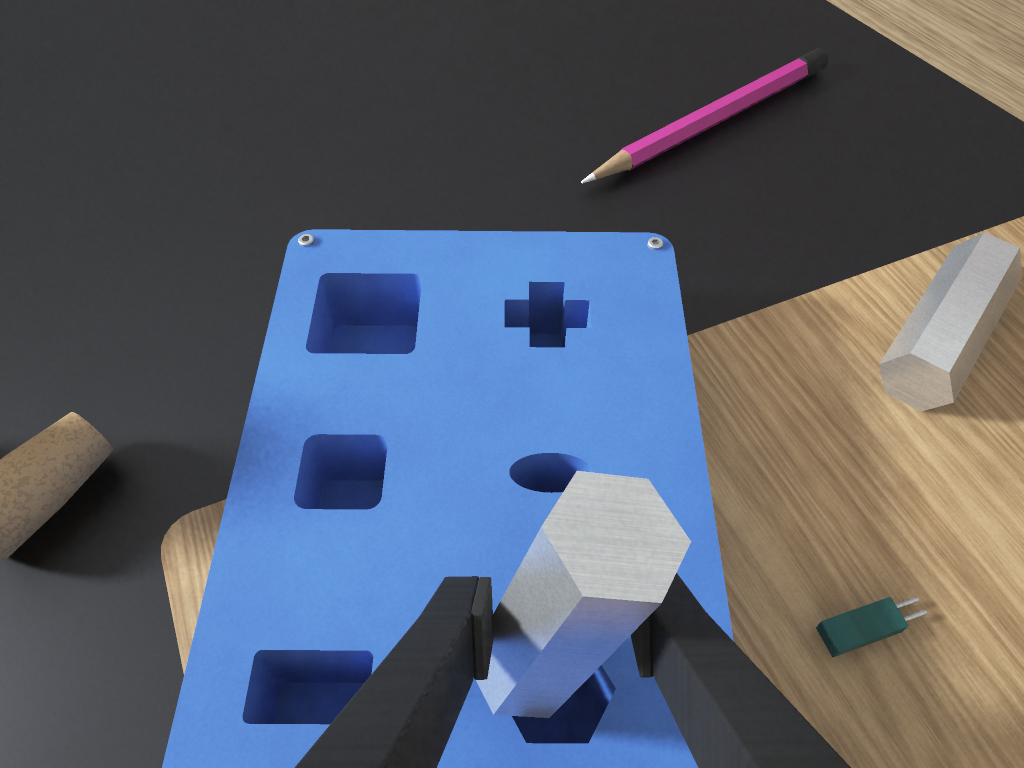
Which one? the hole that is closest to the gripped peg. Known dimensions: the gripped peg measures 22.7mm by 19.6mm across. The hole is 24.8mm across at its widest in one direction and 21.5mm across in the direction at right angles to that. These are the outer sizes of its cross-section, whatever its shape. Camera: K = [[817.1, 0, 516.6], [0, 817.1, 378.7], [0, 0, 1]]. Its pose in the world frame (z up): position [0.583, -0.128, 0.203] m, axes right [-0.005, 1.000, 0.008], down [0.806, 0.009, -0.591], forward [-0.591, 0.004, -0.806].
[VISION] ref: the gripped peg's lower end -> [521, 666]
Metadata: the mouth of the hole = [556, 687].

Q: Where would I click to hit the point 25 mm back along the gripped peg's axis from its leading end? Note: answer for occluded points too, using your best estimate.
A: [552, 623]
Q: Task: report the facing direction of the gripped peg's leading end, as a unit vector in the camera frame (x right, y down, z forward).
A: [-0.22, 0.58, 0.79]
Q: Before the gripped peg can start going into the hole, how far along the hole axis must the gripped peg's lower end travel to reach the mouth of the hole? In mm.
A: 5.1 mm
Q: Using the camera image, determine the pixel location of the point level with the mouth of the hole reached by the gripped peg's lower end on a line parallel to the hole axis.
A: [521, 673]
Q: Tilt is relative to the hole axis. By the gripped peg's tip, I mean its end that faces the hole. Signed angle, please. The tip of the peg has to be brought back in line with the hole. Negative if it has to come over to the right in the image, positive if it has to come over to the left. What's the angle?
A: -12°
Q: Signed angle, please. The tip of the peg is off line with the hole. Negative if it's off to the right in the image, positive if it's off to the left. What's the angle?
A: 12°
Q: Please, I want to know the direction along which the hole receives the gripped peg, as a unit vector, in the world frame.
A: [0.00, 0.00, -1.00]
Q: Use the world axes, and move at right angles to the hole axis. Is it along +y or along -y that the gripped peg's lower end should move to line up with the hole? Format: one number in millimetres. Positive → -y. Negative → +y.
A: -7.3
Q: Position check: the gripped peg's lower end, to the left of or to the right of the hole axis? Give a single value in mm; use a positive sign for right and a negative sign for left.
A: -7.6
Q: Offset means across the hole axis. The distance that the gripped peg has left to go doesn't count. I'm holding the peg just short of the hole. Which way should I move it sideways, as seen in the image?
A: Right.
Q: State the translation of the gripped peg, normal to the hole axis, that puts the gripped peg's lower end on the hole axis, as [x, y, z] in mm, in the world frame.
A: [2.9, 7.3, 0.0]
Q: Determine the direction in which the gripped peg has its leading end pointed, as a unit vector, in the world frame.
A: [0.00, -0.21, -0.98]
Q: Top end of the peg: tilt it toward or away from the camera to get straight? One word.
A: toward
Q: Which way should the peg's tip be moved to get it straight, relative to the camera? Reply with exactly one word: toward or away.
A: away
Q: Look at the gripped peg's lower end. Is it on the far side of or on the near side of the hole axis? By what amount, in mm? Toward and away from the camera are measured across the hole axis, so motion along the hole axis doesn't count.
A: 2.0 mm to the far side
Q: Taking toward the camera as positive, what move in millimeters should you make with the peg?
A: 2.0 mm
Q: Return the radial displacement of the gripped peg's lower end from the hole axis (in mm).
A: 7.8
